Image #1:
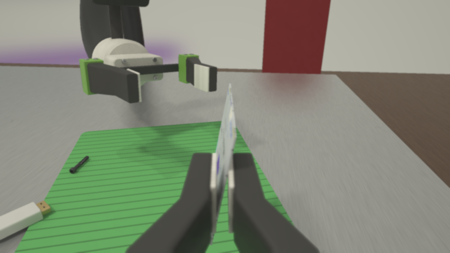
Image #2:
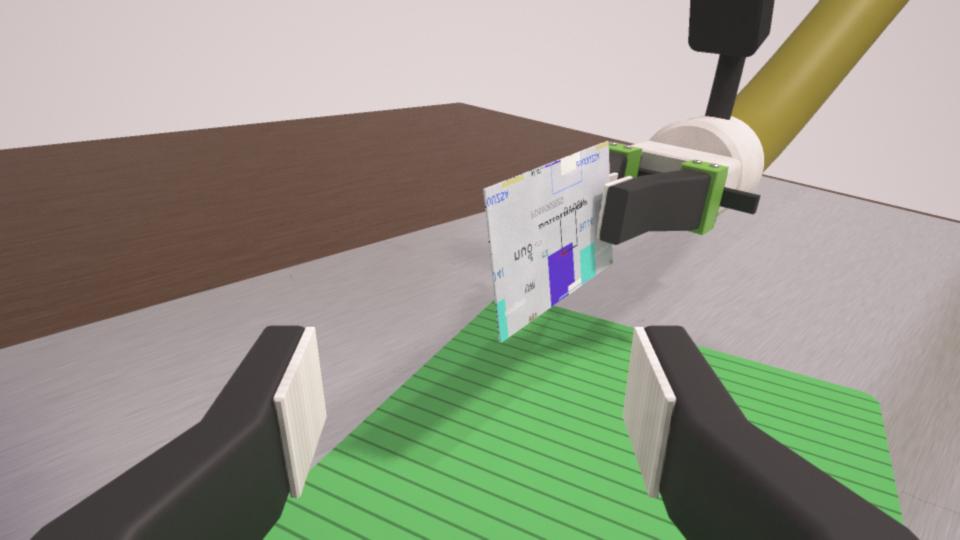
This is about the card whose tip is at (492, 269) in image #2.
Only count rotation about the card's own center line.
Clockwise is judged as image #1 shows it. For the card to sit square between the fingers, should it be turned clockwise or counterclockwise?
counterclockwise

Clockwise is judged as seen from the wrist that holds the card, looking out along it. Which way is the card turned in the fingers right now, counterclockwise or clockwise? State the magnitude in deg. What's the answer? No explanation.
clockwise, 10.9 degrees

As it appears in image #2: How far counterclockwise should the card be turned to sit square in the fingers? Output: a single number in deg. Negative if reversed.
-10.9

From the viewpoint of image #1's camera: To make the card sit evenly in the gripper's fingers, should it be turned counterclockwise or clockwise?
counterclockwise
